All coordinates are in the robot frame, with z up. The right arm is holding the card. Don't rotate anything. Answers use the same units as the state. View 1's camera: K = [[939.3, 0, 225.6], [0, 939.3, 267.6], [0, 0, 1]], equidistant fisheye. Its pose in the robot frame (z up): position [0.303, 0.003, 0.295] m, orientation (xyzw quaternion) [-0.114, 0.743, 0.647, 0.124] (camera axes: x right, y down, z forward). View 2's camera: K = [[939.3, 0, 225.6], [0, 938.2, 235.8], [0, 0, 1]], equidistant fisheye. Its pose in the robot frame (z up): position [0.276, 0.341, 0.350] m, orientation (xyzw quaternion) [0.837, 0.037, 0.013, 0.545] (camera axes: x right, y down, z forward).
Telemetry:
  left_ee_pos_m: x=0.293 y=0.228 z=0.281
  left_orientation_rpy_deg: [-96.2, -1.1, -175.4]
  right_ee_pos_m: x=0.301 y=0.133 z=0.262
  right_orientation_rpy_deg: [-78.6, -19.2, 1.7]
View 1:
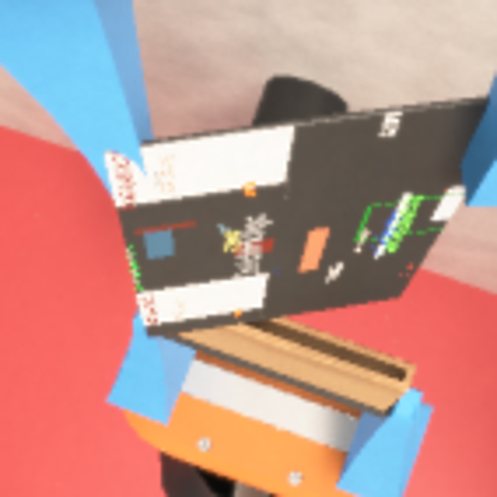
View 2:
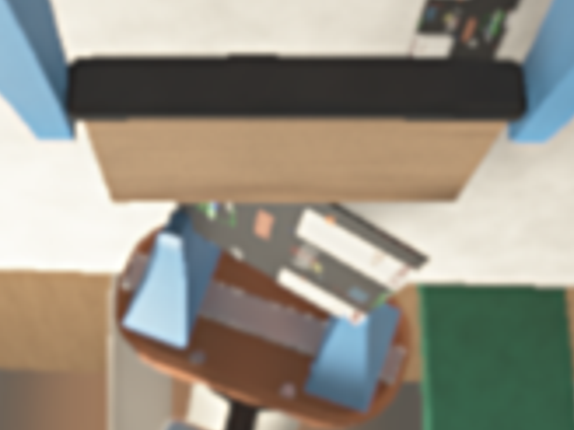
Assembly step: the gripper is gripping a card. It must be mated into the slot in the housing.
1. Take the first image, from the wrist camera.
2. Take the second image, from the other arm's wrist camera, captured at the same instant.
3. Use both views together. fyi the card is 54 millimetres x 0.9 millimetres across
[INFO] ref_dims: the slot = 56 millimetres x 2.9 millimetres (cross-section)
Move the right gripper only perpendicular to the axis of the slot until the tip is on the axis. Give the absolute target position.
x=0.299 y=0.133 z=0.264

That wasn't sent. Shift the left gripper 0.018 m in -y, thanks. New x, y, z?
x=0.293 y=0.210 z=0.281
